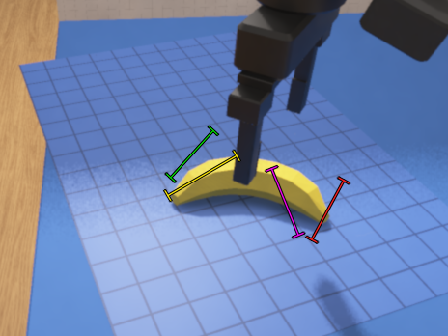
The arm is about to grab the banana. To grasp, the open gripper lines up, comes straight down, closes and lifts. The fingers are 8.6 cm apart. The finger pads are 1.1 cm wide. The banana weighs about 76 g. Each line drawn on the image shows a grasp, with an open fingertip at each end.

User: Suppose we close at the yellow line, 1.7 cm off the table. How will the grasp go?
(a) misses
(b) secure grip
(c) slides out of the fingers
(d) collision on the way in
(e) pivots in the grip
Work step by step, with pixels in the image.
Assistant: Open fingertips: (167, 195) and (236, 155)
Way in: clear.
The fingers overlap it by 1.2 cm from their tips.
They meet a corner or a slope.
That's too steep for friction to hold.
Answer: c
